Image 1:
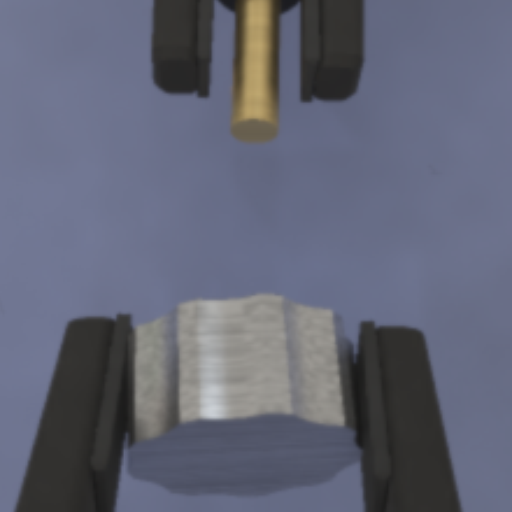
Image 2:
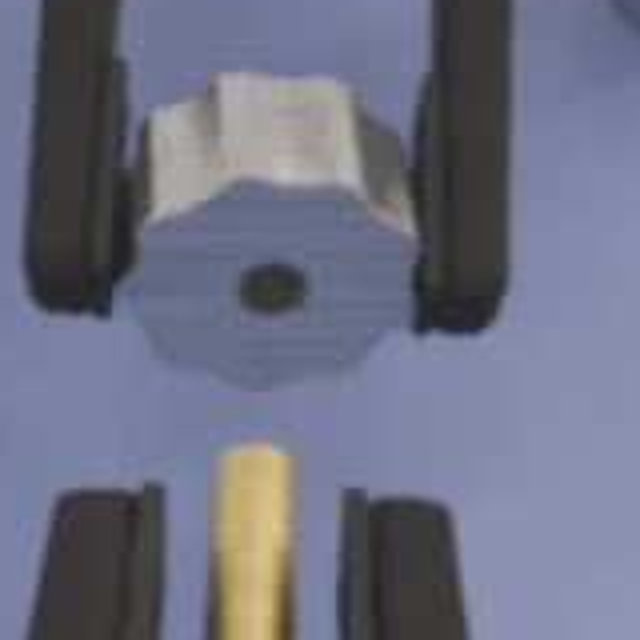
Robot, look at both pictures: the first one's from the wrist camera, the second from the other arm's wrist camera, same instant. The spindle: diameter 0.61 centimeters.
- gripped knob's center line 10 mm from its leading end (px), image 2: (265, 210)
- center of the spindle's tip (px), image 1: (254, 131)
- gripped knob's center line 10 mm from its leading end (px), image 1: (243, 428)
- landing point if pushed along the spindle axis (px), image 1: (245, 147)

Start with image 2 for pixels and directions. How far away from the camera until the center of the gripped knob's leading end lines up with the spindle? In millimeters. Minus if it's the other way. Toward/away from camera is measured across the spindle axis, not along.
-4.1
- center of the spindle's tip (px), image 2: (254, 474)
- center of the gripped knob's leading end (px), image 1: (239, 345)

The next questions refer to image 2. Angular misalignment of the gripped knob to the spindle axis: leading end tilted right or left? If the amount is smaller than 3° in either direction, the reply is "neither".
right

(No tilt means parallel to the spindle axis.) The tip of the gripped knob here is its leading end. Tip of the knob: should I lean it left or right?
Left.
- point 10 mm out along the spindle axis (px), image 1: (252, 202)

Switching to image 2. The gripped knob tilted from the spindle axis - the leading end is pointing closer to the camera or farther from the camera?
farther

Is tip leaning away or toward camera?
away
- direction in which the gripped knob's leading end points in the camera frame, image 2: [0.06, 0.68, -0.73]
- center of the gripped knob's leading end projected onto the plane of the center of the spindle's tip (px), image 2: (266, 515)
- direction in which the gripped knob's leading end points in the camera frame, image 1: [-0.05, -0.81, 0.59]
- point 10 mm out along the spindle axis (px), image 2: (257, 382)
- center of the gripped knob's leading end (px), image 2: (272, 289)
